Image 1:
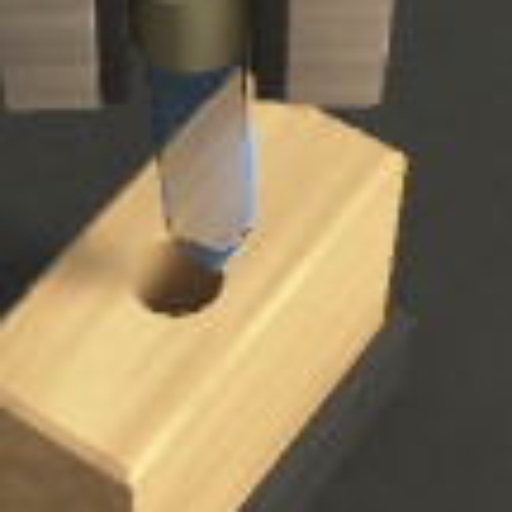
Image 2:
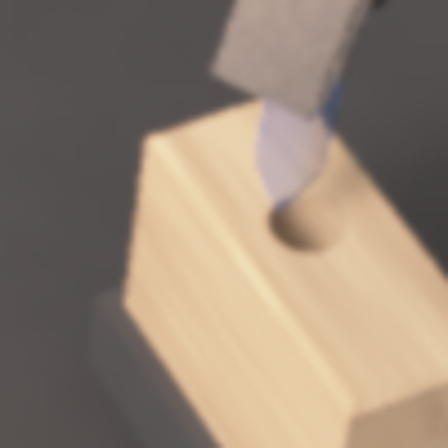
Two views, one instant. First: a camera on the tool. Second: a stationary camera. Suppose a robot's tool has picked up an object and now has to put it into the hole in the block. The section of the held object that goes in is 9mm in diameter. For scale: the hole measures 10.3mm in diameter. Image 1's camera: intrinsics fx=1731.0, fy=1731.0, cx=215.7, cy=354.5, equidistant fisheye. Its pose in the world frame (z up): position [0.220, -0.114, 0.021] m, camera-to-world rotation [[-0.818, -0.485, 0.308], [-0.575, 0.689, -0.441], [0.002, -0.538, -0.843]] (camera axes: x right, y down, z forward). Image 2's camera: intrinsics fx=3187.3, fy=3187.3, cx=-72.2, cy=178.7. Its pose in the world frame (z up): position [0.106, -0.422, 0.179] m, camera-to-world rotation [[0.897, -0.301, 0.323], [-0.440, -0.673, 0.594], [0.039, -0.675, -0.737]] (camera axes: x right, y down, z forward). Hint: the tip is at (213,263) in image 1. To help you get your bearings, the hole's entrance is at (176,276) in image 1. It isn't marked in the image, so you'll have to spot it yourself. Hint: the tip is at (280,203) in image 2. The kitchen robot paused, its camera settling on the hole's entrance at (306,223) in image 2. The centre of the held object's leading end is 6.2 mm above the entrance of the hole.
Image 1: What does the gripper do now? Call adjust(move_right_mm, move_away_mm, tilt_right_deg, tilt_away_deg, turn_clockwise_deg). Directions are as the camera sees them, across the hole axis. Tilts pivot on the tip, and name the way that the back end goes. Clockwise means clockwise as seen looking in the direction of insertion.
adjust(-3.9, 2.8, 3, 0, 0)
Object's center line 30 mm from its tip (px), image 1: (196,68)
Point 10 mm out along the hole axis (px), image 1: (174,220)
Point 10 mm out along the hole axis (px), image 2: (315,172)
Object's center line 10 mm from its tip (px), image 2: (291,148)
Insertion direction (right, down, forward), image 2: [-0.04, 0.68, 0.74]
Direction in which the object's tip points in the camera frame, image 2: [-0.07, 0.71, 0.71]
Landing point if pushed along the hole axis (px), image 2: (274,235)
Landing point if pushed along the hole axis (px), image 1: (213,297)

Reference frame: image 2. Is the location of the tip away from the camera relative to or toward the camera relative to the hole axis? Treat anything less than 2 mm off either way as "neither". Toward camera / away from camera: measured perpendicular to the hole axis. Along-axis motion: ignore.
Toward

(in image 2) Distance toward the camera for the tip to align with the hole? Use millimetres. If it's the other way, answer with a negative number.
-3.0
